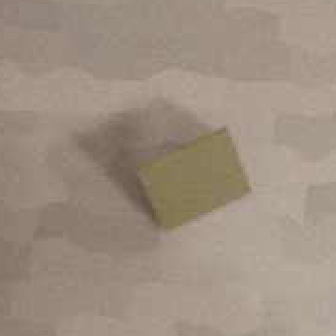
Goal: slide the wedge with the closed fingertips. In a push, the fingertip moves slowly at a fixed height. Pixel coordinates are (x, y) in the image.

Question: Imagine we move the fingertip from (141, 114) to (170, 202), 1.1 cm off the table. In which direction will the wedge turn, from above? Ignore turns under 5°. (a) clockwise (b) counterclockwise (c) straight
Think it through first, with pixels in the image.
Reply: In the image, it goes mostly down.
The center of mass is at (191, 173).
The push's line passes left of the center of mass.
Pushing down, left of the center of mass, turns it counterclockwise.
Answer: b
